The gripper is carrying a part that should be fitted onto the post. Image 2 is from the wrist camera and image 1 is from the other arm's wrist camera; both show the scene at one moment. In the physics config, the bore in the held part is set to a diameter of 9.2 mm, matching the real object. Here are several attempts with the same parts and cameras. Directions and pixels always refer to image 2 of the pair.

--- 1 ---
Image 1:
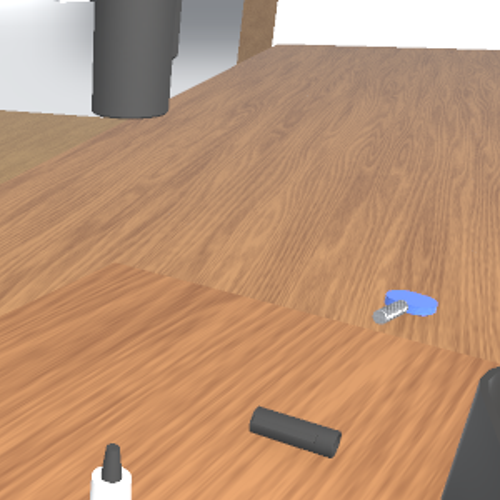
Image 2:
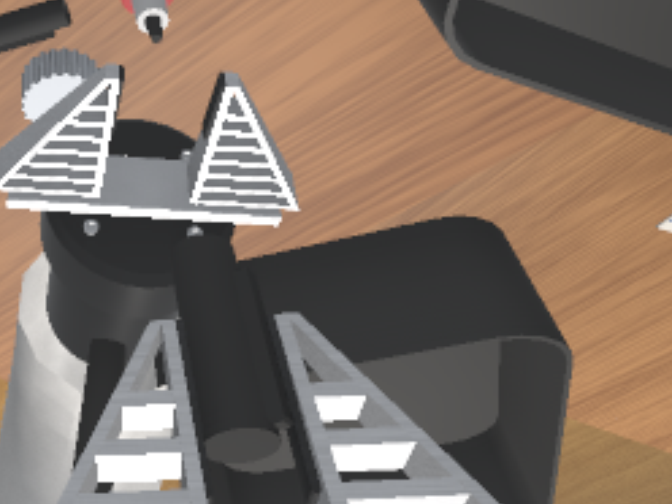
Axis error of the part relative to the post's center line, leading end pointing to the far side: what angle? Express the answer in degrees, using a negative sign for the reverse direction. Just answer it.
0
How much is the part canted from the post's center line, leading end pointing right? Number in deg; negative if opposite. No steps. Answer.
0
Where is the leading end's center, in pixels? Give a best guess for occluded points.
(201, 252)

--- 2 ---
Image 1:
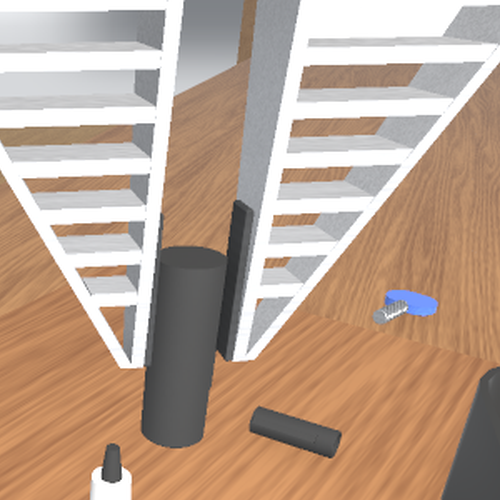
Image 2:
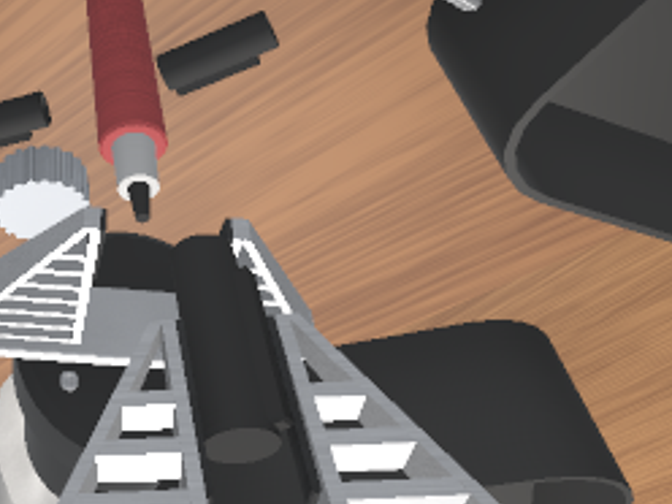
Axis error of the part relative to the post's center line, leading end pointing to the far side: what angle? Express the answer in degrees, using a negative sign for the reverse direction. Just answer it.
0
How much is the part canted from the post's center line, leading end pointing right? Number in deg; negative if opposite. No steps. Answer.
-1
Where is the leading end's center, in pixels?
(201, 252)

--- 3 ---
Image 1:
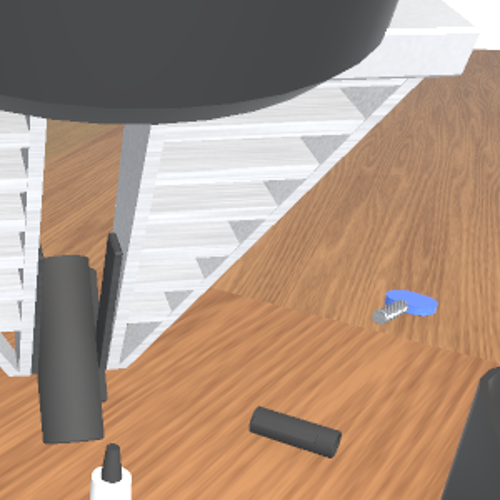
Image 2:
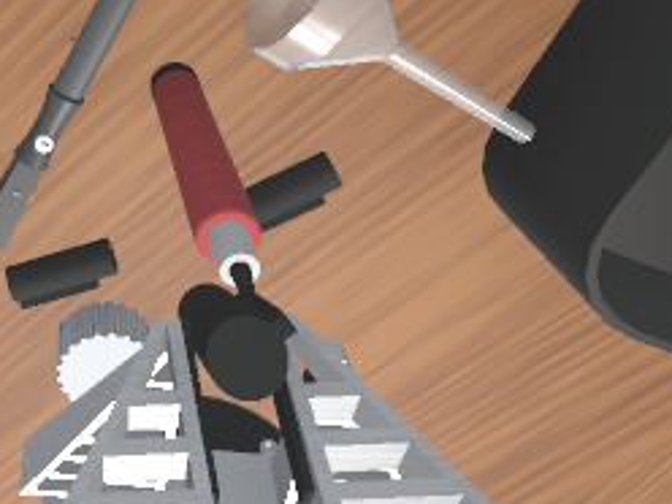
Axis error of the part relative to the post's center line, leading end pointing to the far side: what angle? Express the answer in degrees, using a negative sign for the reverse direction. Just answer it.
31
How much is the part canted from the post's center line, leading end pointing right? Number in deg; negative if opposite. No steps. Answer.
-7
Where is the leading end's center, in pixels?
(208, 315)

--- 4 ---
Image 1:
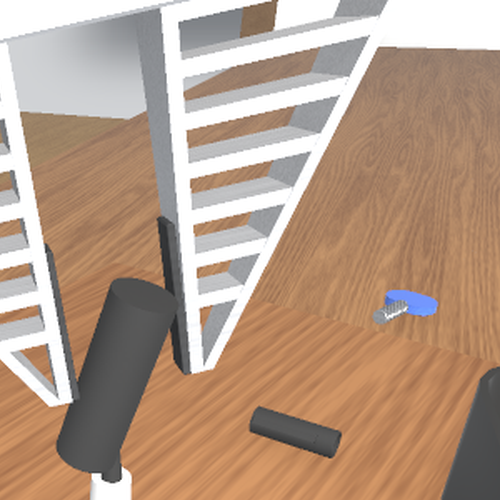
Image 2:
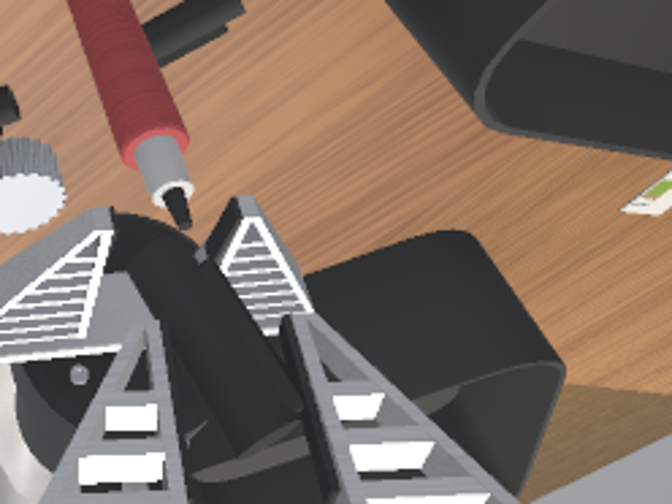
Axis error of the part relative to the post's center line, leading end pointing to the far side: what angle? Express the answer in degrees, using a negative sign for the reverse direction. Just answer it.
-10
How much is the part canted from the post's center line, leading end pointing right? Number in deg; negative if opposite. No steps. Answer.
-12
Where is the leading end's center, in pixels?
(153, 252)
